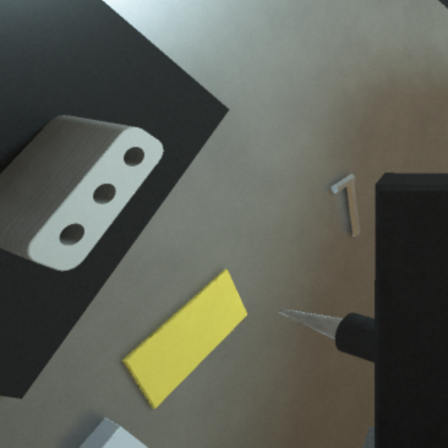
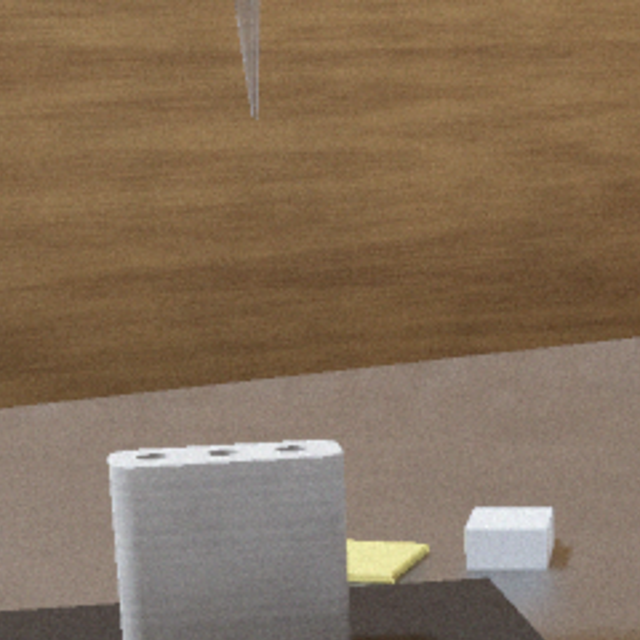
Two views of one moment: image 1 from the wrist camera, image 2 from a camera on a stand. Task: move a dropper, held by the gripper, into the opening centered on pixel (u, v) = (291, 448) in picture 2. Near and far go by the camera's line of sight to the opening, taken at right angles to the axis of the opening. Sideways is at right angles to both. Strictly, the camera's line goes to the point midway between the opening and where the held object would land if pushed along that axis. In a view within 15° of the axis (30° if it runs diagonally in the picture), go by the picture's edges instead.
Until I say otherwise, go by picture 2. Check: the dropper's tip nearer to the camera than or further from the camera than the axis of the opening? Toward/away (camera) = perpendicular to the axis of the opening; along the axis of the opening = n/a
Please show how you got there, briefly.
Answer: Picture 2: tip at [254, 118], opening at [291, 448]
Picture 1: tip at [280, 310], opening at [72, 234]
Let g be the gap along the axis, d the offset away from picture 2's camera, and s the offset to the right in picture 2
s ≈ -4.2 mm
In picture 2 it looks 67.9 mm out along the axis: 0.98 g + 0.18 d = 67.9
In picture 1 it looks 59.0 mm out along the axis: 0.52 g + 0.84 d - 0.15 s = 59.0
Solving: g = 63.8 mm, d = 30.0 mm
Answer: Further
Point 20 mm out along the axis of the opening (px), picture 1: [110, 247]
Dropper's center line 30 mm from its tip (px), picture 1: [357, 334]
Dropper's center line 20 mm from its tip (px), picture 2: [248, 15]
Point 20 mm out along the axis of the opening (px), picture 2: [286, 349]
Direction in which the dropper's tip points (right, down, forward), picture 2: [0.03, 0.92, 0.39]
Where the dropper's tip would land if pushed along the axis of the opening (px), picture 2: [270, 424]
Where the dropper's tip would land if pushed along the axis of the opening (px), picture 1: [150, 265]
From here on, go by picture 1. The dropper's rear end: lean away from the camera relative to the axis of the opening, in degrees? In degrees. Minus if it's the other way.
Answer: -2
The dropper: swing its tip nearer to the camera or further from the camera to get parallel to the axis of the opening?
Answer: Nearer
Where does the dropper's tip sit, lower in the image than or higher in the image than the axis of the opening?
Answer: Lower
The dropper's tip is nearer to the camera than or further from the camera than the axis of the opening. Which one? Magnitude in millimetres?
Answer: Further, 30.7 mm
